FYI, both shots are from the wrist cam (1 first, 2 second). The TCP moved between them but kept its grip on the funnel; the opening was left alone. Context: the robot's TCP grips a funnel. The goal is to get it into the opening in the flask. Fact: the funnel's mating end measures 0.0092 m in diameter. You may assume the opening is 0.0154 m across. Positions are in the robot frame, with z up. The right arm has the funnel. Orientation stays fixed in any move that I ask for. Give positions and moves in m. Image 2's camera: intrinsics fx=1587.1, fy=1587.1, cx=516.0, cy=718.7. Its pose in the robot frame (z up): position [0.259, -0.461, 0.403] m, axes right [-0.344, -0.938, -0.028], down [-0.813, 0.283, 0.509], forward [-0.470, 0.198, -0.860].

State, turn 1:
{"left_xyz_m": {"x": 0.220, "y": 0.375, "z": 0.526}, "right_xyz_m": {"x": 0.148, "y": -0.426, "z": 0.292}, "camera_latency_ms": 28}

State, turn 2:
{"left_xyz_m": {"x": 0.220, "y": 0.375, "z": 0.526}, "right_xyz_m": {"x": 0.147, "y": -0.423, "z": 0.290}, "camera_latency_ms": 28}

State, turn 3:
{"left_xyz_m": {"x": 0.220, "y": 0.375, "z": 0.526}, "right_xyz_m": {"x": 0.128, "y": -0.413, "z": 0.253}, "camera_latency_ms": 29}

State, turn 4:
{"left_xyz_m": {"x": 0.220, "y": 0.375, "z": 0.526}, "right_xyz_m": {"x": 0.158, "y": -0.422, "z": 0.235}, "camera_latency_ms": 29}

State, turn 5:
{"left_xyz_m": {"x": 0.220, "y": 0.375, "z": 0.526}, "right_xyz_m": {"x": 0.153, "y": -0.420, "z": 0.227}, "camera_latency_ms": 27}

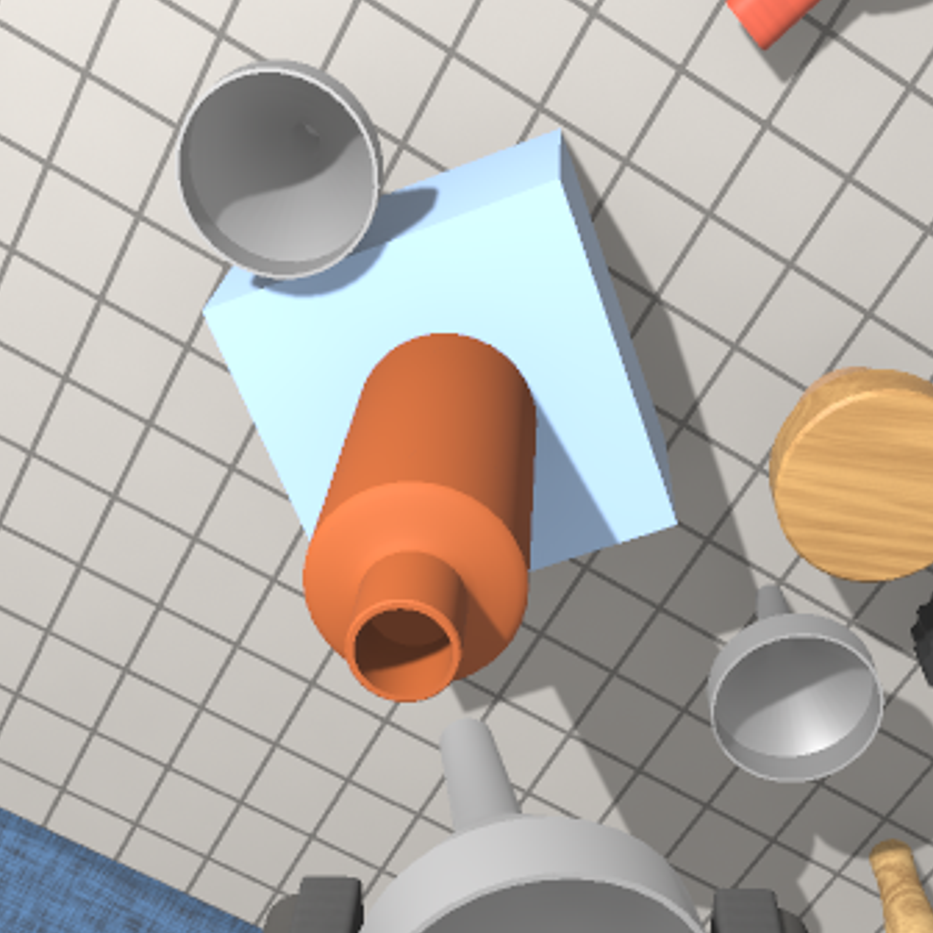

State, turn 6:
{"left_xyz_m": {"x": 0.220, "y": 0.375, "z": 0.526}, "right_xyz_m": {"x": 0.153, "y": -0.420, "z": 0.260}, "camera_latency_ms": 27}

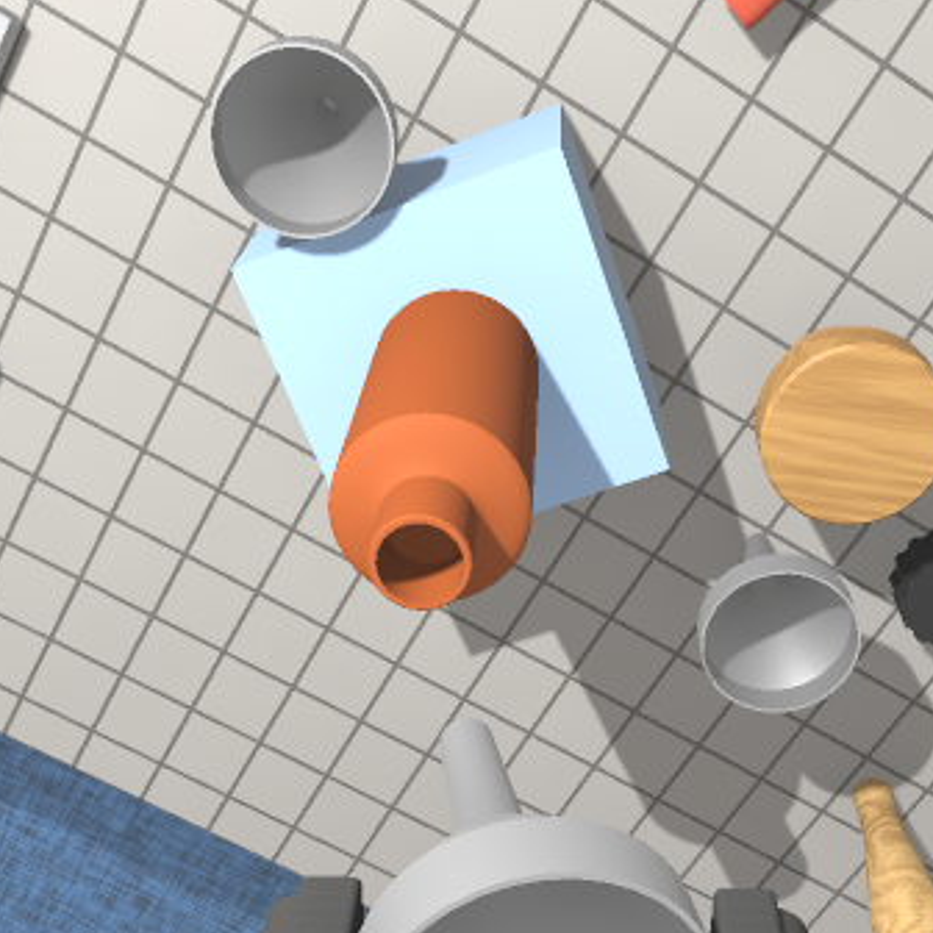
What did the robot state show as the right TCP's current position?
{"x": 0.153, "y": -0.420, "z": 0.260}
